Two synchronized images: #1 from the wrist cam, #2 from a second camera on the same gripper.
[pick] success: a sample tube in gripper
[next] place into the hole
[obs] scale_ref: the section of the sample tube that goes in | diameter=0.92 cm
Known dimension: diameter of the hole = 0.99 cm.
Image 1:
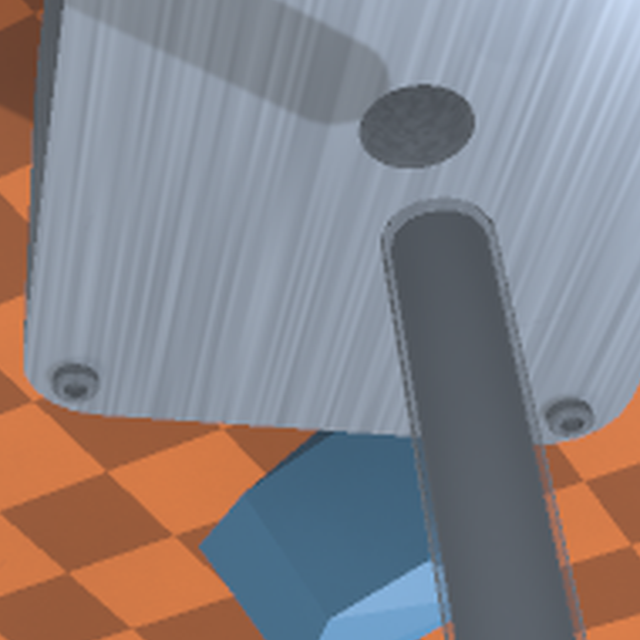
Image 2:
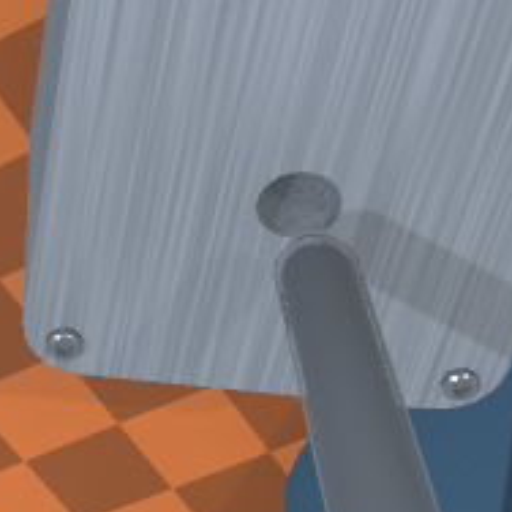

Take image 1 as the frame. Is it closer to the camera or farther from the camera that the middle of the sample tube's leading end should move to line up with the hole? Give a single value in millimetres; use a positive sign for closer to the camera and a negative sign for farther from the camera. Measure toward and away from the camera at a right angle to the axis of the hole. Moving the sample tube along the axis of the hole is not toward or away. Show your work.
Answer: Image 1: tip at (436, 228), hole at (416, 127)
Image 2: tip at (315, 266), hole at (298, 205)
Let g be the gap along the axis, d the offset away from image 1's camera, and s the offset to the right in image 1
s ≈ -0.2 mm
In image 1 it looks 8.3 mm out along the axis: 0.69 g + 0.72 d = 8.3
In image 2 it looks 6.7 mm out along the axis: 0.65 g - 0.76 d - 0.01 s = 6.7
Solving: g = 11.2 mm, d = 0.8 mm
Final answer: 0.8

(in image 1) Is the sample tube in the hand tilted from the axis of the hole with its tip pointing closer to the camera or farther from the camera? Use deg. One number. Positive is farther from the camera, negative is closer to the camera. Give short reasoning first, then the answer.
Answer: Tip at (436, 228)
30 mm back along its center line: (503, 581)
If it were straight, that would be at (505, 553)
The difference has a component of 30.3 px farther from the camera
At about 8.11 px/mm, that's 30.3 / 8.11 = 3.7 mm
Its rear end leans asin(3.7 / 30) = 7° that way, so its tip points closer to the camera
Final answer: -7

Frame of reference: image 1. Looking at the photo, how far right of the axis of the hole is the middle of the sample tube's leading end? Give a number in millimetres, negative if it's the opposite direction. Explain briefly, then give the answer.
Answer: Tip at (436, 228), hole at (416, 127)
Gap along the axis ≈ 11.2 mm
Pushed straight in, it lands at (415, 134)
Its miss has a component of 2.3 px left
Scale that way ≈ 11.86 px/mm
Offset = 2.3 / 11.86 = 0.2 mm
Final answer: -0.2
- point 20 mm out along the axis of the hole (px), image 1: (455, 305)
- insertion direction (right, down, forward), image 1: [0.01, -0.65, 0.76]
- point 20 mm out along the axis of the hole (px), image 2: (328, 330)
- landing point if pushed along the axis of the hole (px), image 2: (299, 200)
